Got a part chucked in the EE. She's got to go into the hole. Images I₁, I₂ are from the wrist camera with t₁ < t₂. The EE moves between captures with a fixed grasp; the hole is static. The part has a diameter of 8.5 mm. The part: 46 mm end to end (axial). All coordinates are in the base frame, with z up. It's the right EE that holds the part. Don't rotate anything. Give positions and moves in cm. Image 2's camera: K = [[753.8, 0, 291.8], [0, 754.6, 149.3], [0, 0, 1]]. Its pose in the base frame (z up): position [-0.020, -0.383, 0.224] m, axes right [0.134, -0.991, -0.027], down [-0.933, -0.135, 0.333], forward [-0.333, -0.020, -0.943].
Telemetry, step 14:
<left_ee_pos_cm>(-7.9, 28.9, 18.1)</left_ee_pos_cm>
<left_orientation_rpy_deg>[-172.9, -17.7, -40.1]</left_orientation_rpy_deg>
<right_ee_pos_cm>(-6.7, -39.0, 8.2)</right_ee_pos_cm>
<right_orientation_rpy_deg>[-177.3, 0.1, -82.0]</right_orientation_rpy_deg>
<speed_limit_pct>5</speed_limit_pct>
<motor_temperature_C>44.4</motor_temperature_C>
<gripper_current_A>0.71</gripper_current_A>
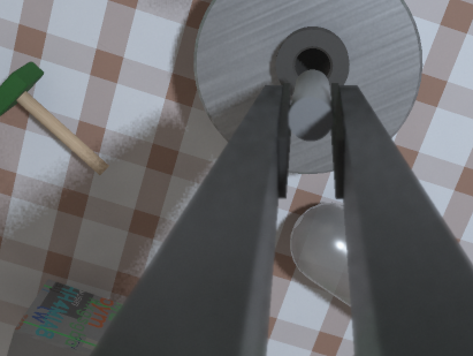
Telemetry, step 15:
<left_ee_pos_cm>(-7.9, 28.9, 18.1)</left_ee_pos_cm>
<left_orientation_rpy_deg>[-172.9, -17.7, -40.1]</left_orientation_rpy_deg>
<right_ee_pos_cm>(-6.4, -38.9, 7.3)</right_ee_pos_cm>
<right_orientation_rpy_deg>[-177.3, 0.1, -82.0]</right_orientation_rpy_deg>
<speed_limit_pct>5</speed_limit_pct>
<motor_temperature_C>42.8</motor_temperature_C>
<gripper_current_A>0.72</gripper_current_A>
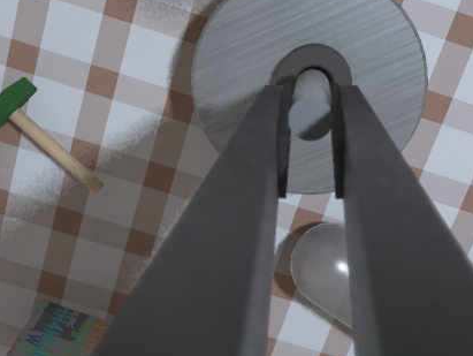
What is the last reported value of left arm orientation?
[-172.9, -17.7, -40.1]

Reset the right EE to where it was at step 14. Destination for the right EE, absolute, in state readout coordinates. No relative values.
(-6.7, -39.0, 8.2)

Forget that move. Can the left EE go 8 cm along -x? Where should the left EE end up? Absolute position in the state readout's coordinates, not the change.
(-15.9, 28.9, 18.1)
